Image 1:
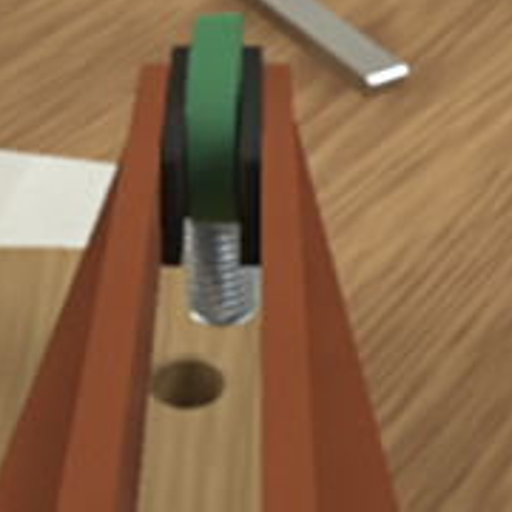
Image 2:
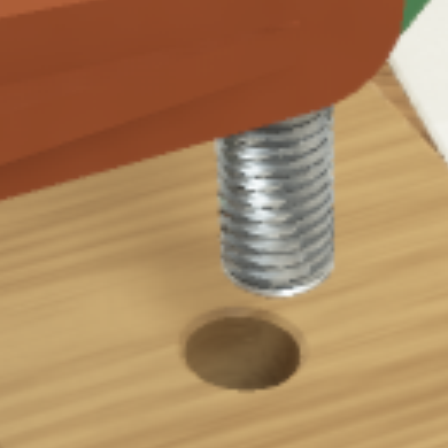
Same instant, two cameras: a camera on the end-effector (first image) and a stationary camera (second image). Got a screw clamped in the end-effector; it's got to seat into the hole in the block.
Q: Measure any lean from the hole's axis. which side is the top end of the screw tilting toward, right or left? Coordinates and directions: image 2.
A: left
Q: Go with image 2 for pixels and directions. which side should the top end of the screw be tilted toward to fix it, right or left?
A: right
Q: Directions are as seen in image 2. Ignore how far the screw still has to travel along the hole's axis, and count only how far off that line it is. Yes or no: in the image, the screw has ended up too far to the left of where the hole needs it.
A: No
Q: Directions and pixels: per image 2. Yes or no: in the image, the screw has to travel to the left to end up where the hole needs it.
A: Yes
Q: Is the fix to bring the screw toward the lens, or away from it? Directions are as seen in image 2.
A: Away from the lens, 3.4 mm.
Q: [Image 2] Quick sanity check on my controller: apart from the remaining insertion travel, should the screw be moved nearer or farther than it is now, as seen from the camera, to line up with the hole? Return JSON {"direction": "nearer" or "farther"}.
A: {"direction": "farther"}
